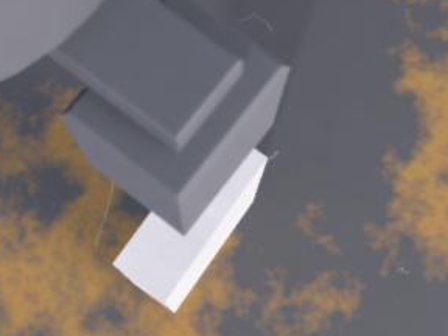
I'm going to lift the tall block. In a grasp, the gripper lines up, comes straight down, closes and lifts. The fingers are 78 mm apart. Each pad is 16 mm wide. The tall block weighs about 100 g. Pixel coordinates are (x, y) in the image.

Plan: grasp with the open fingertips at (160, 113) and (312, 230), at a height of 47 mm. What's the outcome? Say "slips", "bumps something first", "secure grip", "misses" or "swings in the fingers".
secure grip
